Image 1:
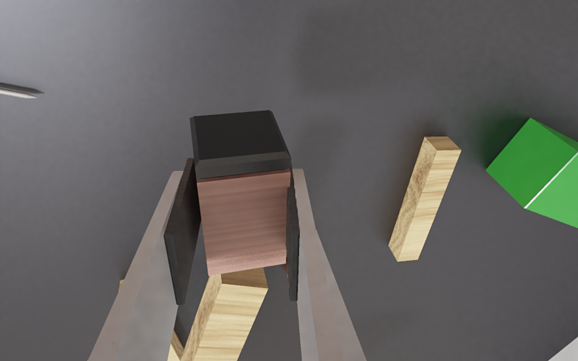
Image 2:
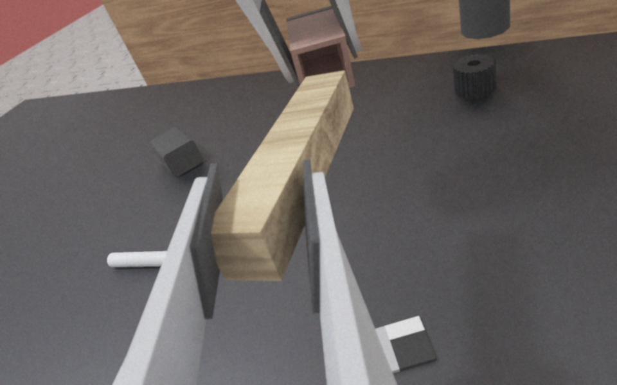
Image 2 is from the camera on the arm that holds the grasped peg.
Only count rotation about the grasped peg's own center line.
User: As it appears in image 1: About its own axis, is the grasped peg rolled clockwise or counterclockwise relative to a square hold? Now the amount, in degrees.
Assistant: Clockwise, 16 degrees

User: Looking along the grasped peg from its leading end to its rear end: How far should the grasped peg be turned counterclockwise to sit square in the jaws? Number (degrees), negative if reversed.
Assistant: 16
